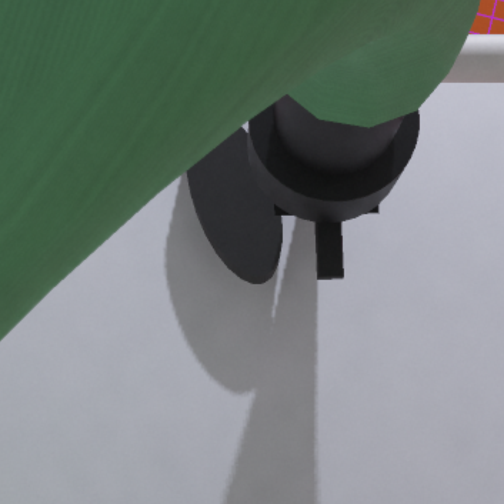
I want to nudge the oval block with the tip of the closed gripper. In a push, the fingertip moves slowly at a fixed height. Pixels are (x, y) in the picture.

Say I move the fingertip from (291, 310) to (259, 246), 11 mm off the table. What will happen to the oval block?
It slides along with almost no turn.

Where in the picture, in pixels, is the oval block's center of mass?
(233, 195)

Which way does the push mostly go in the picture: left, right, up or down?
up
